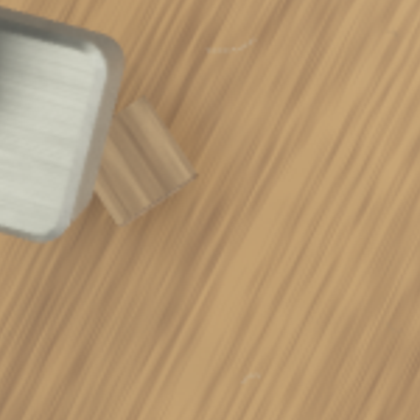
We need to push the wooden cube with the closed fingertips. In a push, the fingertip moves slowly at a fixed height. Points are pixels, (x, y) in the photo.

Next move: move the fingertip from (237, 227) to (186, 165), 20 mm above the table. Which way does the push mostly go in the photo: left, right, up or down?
up

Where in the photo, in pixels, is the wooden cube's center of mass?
(133, 162)

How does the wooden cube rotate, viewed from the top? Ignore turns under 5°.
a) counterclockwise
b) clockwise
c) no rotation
a
